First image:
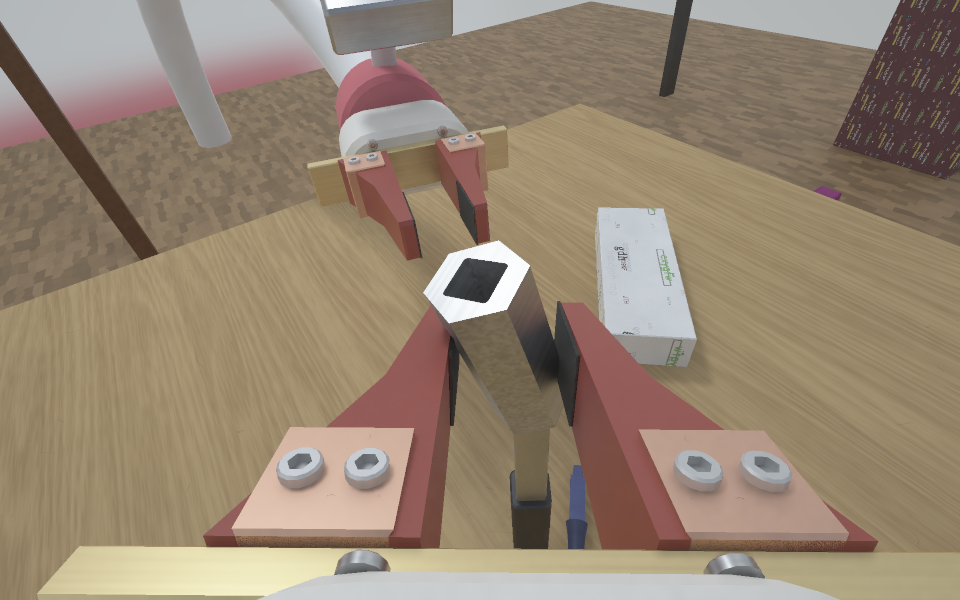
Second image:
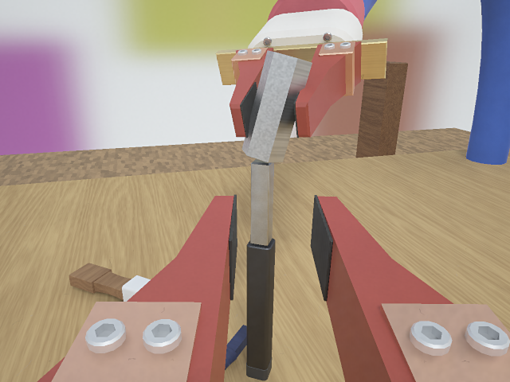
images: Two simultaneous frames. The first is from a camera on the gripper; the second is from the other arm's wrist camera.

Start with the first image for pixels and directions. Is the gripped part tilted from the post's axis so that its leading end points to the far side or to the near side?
far side
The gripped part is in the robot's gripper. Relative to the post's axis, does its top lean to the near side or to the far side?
near side
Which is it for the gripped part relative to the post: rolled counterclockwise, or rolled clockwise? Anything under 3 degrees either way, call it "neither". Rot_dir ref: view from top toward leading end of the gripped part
clockwise
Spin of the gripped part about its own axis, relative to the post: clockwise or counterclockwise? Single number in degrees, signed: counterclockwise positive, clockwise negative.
-28
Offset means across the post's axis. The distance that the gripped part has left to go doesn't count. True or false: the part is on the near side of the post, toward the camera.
False
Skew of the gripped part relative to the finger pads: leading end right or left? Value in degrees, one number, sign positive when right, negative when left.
+17
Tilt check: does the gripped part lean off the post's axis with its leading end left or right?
right
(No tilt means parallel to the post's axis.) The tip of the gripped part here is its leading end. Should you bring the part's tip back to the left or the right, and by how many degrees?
The left, 13°
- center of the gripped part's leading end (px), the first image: (530, 399)
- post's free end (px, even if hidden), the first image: (530, 409)
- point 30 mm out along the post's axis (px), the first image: (530, 330)
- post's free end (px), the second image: (262, 160)
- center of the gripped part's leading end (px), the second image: (261, 156)
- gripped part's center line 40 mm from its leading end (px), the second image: (285, 72)
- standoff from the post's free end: 2.5 mm
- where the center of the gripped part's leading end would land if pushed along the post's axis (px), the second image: (261, 161)
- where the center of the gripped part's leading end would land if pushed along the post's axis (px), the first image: (530, 404)
